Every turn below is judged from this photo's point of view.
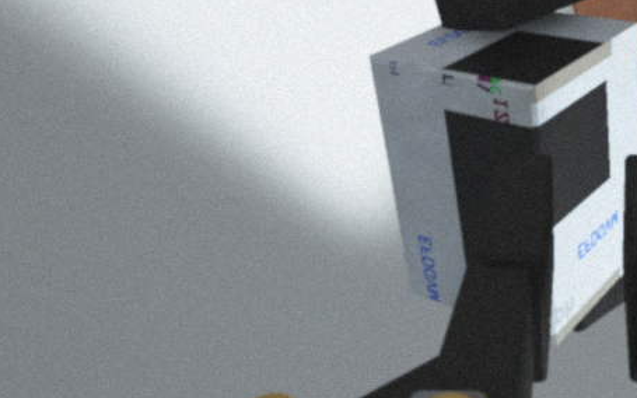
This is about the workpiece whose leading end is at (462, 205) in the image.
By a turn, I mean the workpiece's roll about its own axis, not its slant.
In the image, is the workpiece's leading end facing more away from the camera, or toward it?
Toward
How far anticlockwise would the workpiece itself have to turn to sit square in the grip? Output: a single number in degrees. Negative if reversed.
11
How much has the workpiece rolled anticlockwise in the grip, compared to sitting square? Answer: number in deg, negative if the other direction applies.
-11
